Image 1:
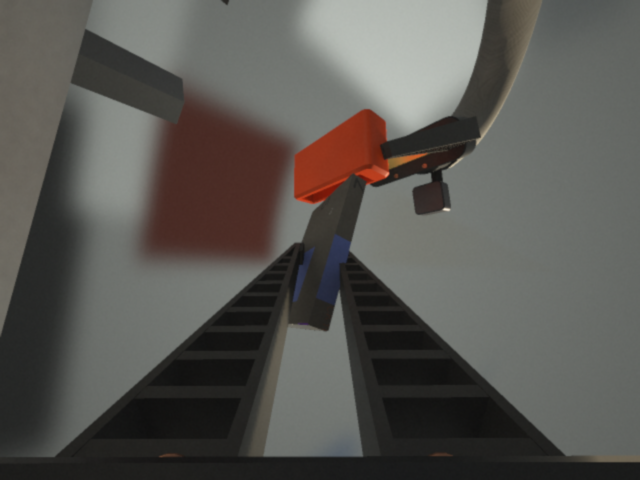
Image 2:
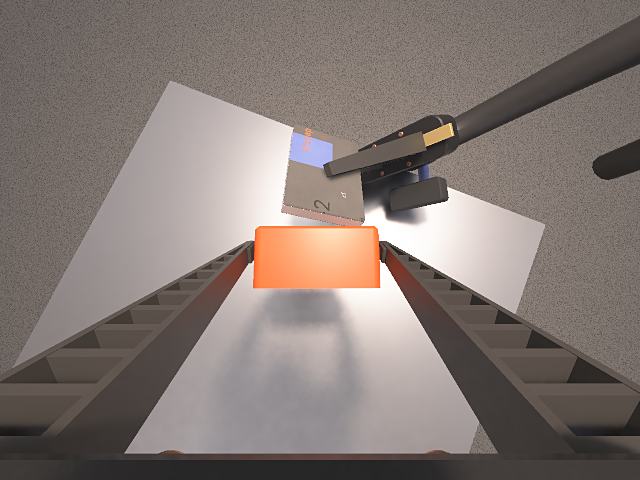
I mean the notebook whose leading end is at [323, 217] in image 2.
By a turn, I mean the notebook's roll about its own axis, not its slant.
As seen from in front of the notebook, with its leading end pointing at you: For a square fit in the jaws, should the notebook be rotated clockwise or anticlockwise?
Clockwise

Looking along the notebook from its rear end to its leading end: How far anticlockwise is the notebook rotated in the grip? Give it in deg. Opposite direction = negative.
-27

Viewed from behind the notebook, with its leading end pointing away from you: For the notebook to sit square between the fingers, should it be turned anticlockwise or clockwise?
Anticlockwise
